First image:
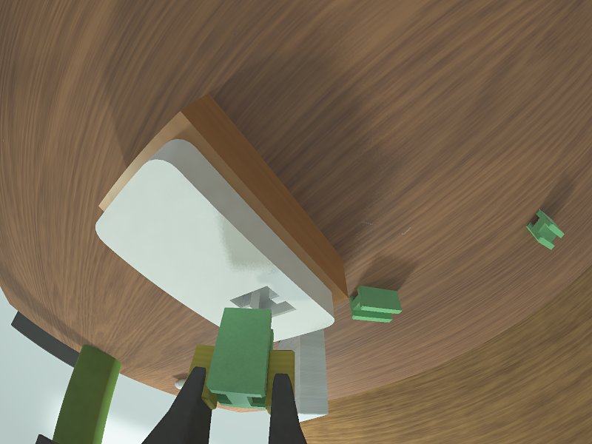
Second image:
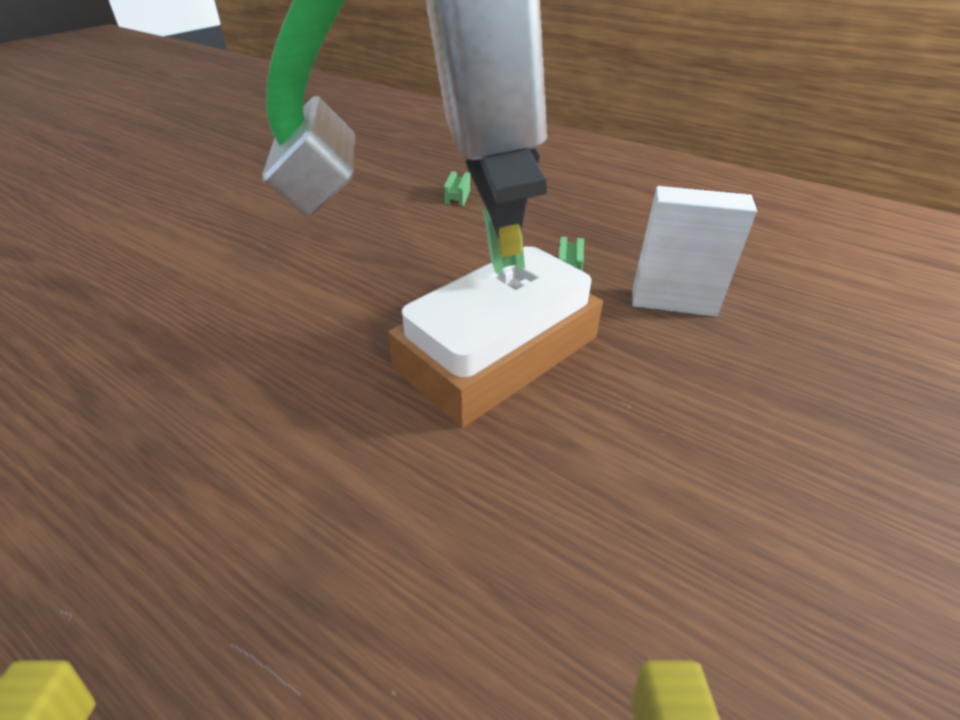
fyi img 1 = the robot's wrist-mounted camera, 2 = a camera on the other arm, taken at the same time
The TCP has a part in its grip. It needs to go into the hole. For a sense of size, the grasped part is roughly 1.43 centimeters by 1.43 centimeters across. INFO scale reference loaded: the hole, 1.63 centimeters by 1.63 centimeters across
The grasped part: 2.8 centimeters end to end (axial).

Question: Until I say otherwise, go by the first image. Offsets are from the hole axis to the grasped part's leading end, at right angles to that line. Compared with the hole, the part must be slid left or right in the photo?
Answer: Right
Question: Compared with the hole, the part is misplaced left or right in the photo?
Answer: Left
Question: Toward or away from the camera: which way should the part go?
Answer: Away from the camera
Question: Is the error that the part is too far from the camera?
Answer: No
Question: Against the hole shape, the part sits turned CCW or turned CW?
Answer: CW
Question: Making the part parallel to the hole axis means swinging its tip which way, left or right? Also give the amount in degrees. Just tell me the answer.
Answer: Left, 1 degree
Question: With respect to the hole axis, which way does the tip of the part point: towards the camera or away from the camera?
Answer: Away
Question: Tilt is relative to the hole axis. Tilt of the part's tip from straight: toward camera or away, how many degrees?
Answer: Away, 8°
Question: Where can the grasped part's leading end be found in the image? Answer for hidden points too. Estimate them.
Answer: x=250, y=320
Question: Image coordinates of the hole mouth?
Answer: x=263, y=305
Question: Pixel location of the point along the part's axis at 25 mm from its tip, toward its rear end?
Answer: x=240, y=392
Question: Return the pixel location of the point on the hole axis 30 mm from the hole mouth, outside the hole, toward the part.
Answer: x=255, y=386
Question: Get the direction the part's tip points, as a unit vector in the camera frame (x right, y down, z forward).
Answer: [0.00, -0.51, 0.86]
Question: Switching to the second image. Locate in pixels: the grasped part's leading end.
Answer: x=507, y=263
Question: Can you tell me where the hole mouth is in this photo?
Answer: x=515, y=276
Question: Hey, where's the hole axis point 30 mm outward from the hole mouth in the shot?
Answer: x=518, y=220
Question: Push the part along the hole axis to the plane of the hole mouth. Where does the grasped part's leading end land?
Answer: x=506, y=280
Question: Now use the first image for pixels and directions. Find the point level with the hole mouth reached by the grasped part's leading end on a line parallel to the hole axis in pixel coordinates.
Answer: x=253, y=297
